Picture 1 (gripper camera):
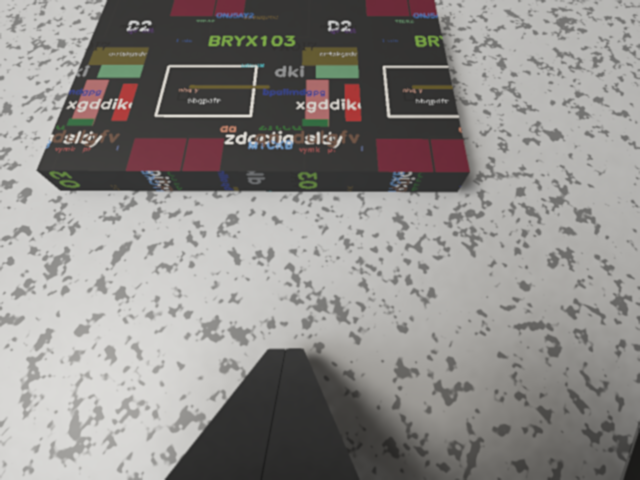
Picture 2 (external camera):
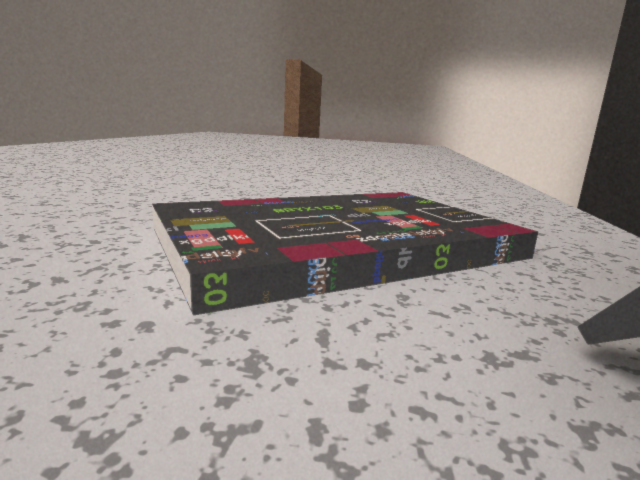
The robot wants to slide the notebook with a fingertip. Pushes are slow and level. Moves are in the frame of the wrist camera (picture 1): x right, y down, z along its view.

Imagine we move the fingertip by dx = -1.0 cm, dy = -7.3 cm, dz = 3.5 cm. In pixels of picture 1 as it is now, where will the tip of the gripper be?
(269, 135)

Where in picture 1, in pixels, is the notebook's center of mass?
(264, 85)

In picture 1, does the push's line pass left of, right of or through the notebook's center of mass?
Through it

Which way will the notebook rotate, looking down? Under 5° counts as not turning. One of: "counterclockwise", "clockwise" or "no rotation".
no rotation
